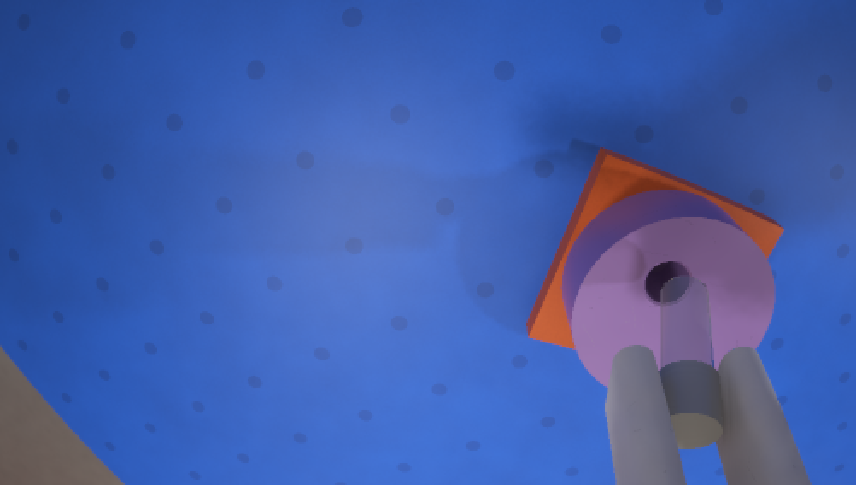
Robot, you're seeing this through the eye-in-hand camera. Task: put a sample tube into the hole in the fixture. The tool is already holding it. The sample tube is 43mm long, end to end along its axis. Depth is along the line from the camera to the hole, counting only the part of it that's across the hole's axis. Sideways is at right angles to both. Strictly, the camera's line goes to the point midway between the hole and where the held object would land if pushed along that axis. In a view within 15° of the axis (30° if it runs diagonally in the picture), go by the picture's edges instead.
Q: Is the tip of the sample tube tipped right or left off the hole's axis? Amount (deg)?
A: 20 degrees right

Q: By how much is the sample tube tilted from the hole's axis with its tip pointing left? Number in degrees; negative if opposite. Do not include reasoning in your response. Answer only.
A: -20

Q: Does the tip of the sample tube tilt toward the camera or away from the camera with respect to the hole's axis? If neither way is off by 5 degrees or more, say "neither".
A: Toward

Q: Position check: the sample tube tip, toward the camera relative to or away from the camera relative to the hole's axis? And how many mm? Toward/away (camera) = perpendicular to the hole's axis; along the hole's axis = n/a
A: 3.2 mm toward

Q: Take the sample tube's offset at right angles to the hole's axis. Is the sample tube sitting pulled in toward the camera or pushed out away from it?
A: Pulled in toward the camera, 3.2 mm.
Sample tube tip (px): [684, 291]
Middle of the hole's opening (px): [668, 283]
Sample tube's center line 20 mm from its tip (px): [686, 350]
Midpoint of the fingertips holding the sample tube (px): [680, 380]
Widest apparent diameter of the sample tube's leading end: 43 px
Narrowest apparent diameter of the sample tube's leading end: 31 px
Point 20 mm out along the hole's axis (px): [689, 321]
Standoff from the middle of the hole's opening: 12.0 mm
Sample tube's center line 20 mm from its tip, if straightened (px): [709, 333]
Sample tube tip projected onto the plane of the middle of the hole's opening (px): [671, 270]
